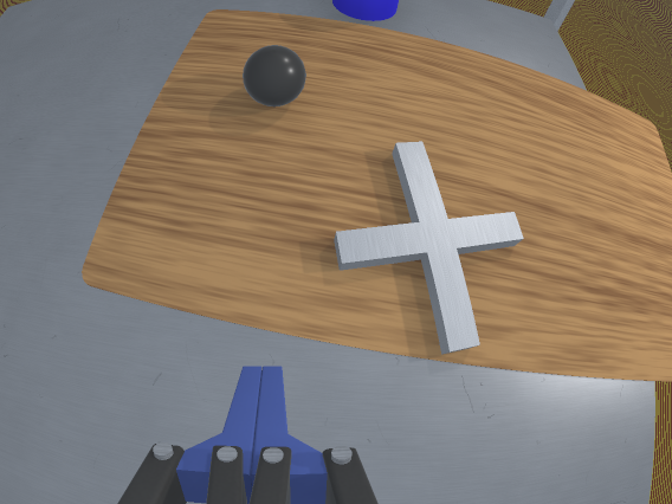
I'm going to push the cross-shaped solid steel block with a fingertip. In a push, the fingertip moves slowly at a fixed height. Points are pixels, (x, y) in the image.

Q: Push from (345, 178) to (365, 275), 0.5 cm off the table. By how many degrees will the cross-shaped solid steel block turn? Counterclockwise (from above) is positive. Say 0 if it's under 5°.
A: 29
